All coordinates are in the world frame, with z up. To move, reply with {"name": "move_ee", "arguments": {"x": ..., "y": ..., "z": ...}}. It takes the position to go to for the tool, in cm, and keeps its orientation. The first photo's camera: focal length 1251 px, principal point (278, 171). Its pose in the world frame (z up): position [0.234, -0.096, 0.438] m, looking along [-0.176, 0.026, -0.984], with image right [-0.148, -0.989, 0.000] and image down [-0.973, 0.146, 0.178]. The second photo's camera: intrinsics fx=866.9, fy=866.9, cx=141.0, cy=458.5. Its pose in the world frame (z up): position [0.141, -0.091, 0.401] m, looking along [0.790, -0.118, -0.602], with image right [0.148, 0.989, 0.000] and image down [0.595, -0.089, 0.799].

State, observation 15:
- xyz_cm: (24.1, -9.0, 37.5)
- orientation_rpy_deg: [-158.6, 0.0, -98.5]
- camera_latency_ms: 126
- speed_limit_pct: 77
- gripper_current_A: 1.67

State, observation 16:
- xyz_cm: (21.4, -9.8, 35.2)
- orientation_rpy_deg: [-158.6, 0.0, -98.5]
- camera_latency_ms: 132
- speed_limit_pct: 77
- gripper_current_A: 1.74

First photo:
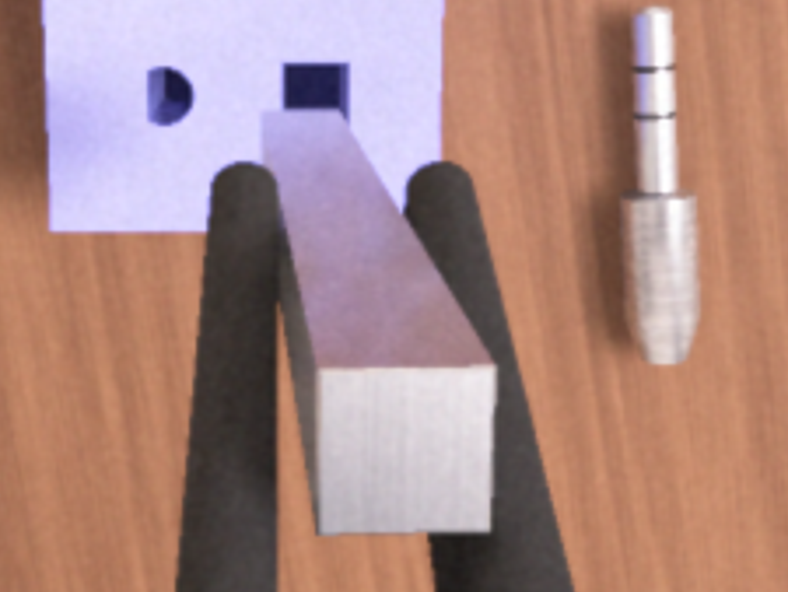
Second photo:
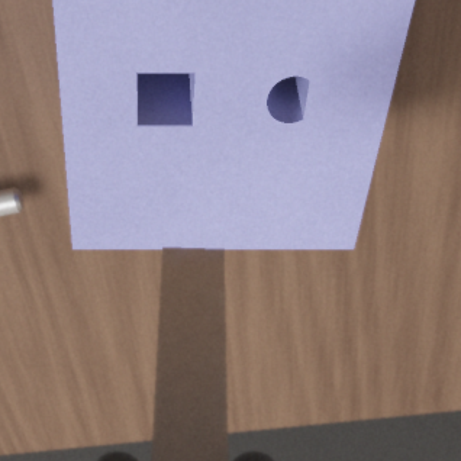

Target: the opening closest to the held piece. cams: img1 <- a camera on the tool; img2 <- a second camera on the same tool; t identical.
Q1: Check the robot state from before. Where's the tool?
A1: (21.4, -9.8, 35.2)
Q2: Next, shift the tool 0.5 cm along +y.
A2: {"name": "move_ee", "arguments": {"x": 21.4, "y": -9.3, "z": 35.2}}
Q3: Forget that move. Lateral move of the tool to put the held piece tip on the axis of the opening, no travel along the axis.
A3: {"name": "move_ee", "arguments": {"x": 21.4, "y": -10.1, "z": 35.2}}
